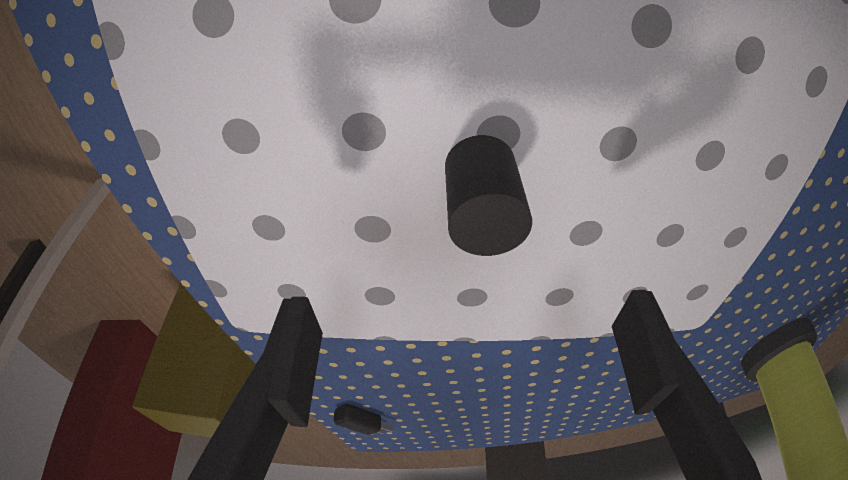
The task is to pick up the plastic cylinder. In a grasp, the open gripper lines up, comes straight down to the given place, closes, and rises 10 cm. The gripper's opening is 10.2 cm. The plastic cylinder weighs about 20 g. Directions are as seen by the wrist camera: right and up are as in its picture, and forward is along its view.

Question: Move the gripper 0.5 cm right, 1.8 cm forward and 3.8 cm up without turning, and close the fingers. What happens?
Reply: It's held firmly, and lifts cleanly.

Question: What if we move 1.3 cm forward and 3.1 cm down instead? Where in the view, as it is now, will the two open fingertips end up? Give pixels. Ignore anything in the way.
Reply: [329, 390] and [599, 382]

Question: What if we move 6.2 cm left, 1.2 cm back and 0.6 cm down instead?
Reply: [144, 328] and [439, 344]

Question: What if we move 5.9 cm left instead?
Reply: [169, 306] and [448, 314]
